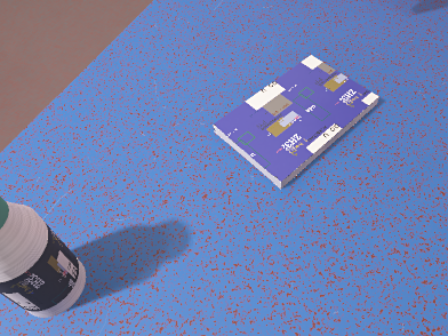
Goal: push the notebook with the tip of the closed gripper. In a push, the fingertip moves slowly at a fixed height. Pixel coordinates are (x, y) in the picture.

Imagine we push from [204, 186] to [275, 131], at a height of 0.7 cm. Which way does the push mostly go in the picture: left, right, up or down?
right

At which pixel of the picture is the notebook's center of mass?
[297, 114]

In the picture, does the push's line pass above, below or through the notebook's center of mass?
Through it

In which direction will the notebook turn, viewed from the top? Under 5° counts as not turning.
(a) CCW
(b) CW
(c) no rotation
c
